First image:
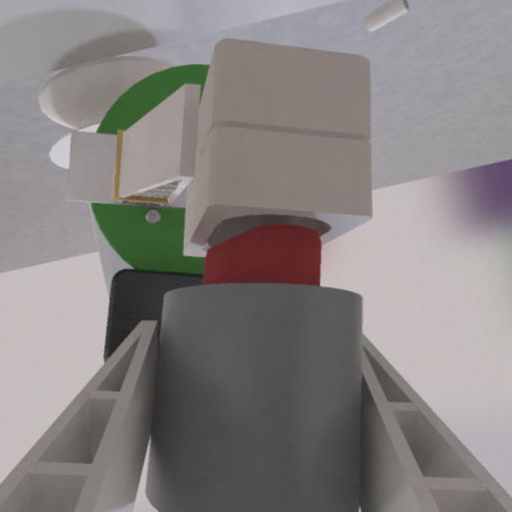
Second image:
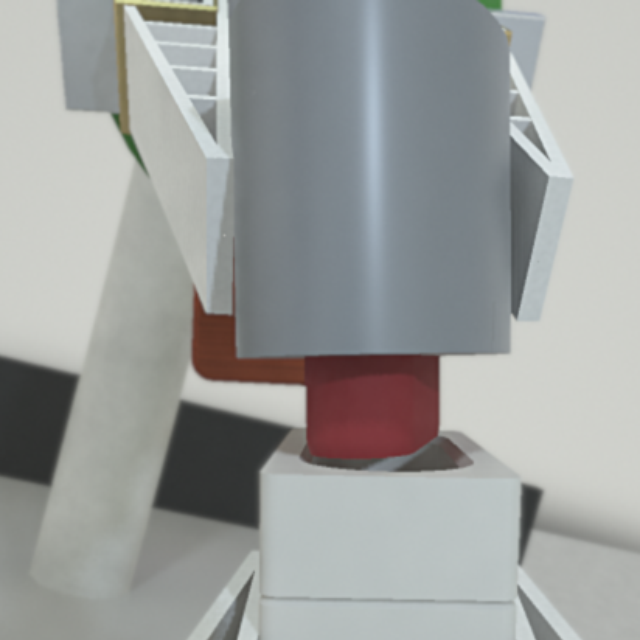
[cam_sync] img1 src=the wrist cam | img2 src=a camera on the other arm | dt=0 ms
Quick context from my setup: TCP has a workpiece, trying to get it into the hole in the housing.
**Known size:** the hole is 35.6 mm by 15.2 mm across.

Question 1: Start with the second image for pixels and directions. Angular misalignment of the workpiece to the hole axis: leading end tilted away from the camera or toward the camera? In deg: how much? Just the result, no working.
Toward, 1°
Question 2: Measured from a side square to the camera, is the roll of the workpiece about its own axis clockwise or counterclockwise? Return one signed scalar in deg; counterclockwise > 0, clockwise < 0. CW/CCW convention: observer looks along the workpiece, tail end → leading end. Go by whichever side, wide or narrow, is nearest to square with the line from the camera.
-11
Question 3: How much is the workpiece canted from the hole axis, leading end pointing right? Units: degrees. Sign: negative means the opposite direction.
+2
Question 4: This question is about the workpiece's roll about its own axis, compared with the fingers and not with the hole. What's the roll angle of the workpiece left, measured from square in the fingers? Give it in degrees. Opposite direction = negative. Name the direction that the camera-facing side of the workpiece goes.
+22
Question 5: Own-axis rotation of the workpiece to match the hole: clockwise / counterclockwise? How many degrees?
Counterclockwise, 13°
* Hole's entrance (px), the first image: [259, 240]
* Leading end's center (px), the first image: [257, 243]
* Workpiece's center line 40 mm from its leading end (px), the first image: [242, 495]
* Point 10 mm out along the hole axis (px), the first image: [257, 299]
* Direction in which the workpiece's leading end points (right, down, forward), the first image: [0.07, -0.97, 0.21]
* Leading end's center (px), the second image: [380, 443]
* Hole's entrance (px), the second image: [382, 447]
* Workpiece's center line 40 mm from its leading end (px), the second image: [375, 72]
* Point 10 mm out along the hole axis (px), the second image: [384, 356]
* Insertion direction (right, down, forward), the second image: [-0.02, 1.00, 0.08]
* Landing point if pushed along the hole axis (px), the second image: [380, 447]
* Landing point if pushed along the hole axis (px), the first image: [257, 240]
